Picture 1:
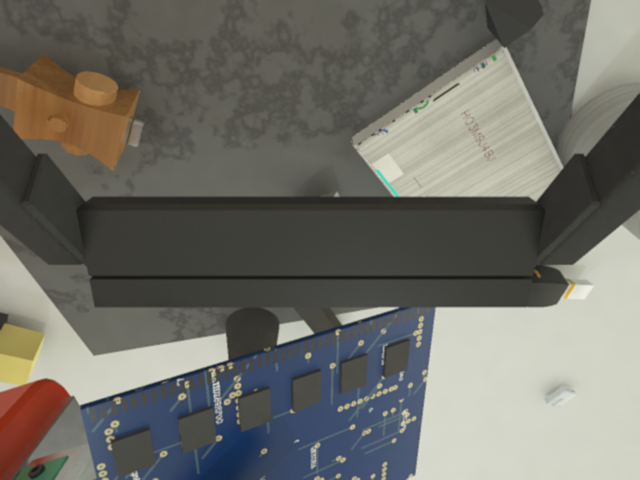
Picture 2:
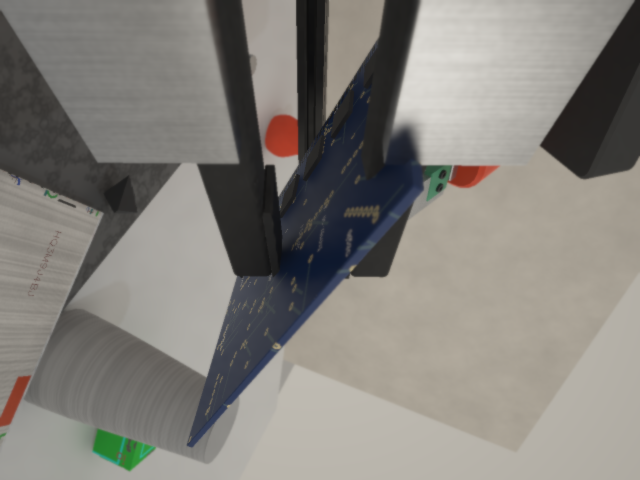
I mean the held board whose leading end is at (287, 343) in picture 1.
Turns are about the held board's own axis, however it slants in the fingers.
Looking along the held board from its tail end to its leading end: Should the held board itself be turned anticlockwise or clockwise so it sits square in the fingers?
Anticlockwise

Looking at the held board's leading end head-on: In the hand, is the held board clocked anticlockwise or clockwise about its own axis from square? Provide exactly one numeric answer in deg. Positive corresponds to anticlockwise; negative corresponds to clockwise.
+28
